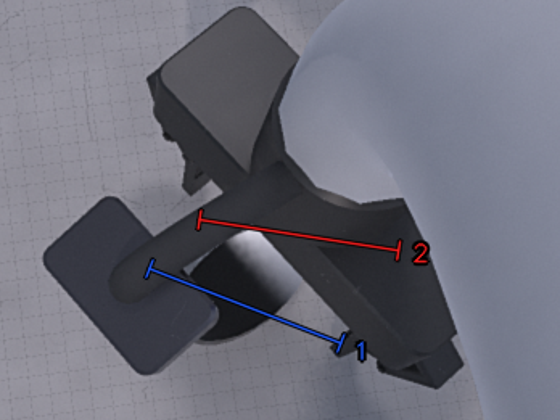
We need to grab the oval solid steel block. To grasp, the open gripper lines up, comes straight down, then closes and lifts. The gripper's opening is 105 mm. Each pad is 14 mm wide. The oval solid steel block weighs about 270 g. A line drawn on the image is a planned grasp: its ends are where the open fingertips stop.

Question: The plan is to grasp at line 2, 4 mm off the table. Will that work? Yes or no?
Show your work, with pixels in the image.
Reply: Open fingertips: (199, 219) and (398, 250)
Way in: clear.
The fingers overlap it by 9 mm from their tips.
They only catch its edge, so the first finger pushes it aside.
Answer: No
